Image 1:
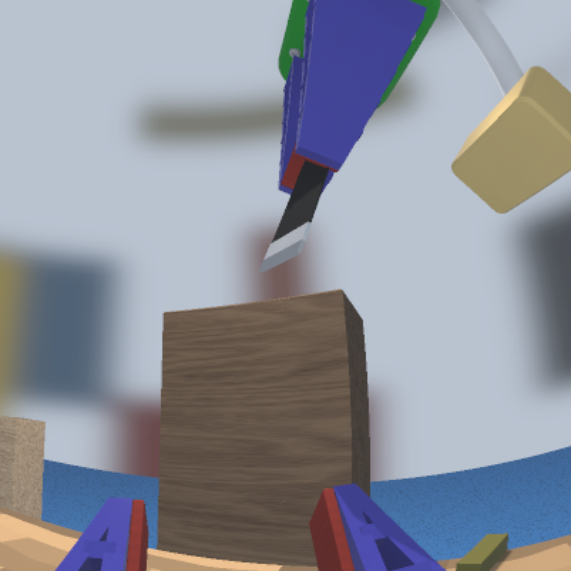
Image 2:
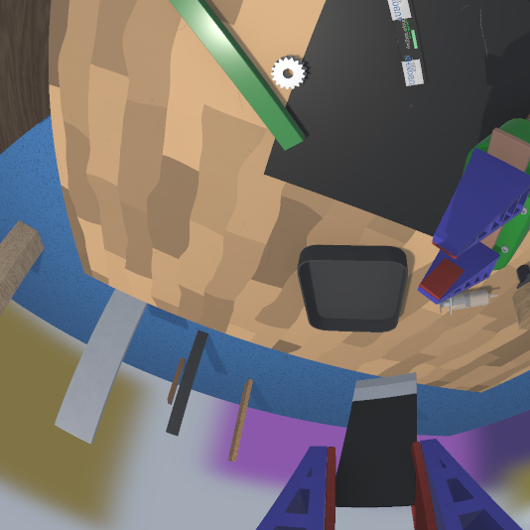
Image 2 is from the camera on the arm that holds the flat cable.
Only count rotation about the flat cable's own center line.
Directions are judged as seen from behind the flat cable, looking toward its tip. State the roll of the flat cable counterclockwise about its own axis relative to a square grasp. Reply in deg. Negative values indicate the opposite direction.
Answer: 17.0
